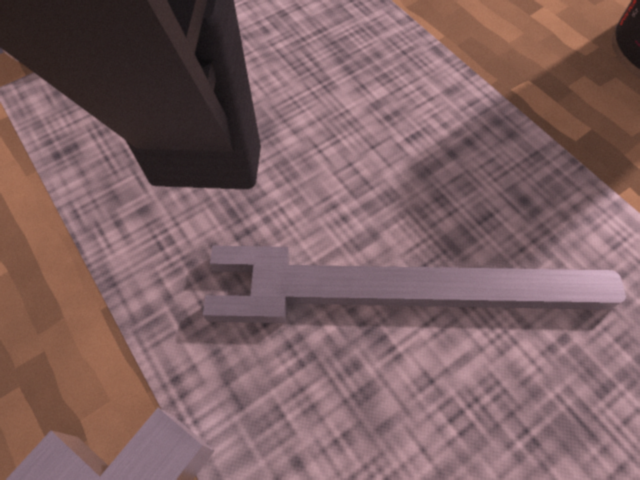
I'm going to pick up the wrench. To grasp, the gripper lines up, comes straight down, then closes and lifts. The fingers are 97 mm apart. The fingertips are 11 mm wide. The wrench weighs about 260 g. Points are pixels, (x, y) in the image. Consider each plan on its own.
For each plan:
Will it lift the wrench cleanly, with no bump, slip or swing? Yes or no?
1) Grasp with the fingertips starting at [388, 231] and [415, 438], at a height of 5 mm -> Yes
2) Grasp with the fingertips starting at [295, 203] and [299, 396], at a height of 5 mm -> Yes
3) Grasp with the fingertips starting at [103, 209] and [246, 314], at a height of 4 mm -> No
